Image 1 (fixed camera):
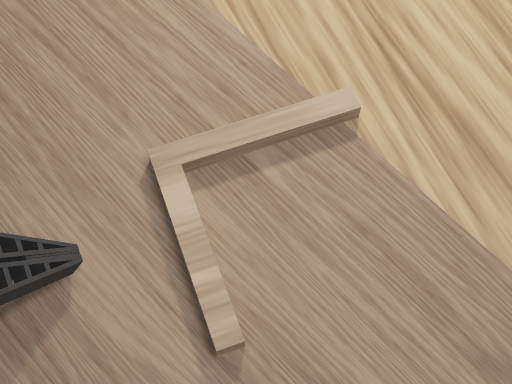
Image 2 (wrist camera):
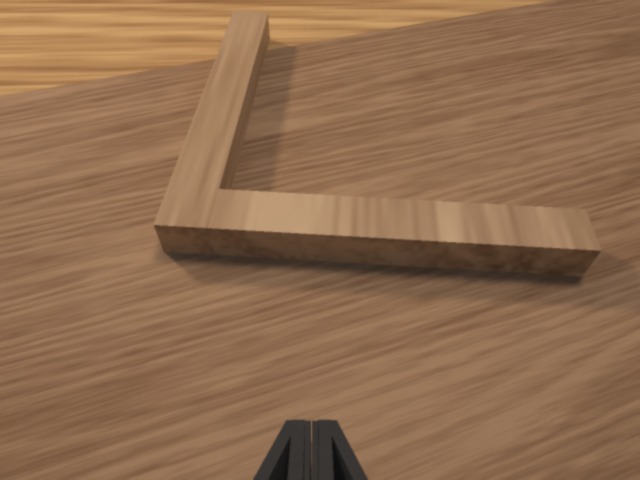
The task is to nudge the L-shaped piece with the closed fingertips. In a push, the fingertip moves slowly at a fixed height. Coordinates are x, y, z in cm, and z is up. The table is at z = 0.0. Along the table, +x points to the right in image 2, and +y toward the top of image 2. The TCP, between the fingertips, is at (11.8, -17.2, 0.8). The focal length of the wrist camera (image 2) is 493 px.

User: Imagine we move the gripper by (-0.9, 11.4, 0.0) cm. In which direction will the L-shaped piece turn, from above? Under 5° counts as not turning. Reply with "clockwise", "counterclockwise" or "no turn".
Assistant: no turn

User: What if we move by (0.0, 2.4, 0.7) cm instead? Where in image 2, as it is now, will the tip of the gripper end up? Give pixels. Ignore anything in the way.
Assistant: (312, 335)

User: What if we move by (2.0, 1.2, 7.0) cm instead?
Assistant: (475, 172)

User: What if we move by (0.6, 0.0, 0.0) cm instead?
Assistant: (341, 448)
